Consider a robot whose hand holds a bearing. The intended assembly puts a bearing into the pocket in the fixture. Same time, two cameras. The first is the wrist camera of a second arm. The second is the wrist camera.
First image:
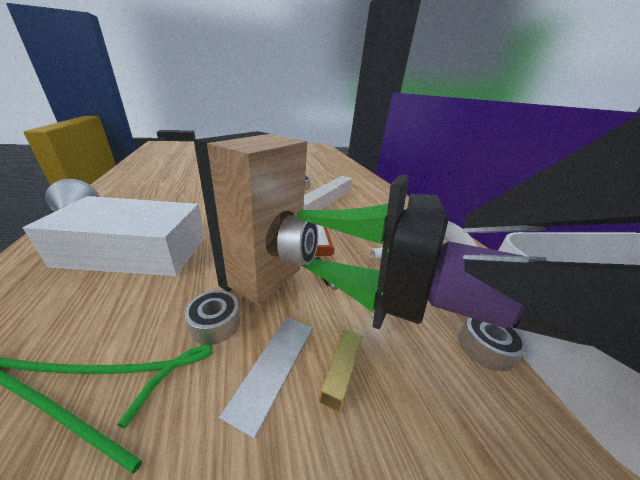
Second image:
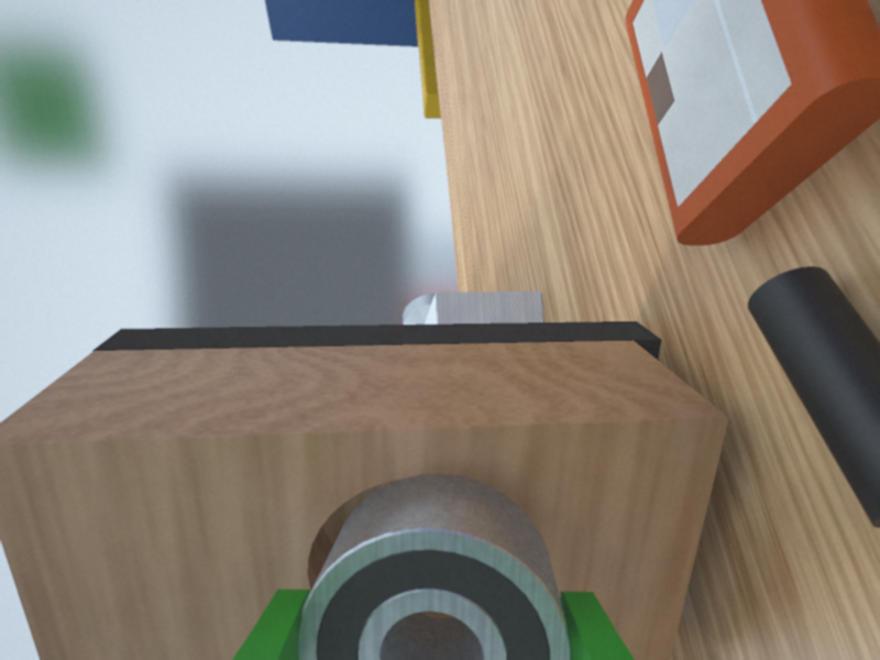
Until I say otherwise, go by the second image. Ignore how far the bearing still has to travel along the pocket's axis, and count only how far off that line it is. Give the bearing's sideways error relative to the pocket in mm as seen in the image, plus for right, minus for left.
+4 mm
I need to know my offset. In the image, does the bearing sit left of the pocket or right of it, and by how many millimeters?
Right of it, 4 mm
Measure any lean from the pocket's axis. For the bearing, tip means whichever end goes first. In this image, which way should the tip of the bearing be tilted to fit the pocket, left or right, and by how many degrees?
Left, 9 degrees
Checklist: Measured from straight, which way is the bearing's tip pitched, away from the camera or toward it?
The tip is pitched 13° away from the camera.
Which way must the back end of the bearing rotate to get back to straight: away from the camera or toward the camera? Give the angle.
Away from the camera, 13°
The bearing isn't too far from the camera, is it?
No, it isn't.
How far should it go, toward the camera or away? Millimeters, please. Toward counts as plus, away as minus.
-2 mm
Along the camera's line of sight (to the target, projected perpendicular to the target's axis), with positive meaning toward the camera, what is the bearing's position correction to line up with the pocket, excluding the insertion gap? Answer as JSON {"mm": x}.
{"mm": -2}
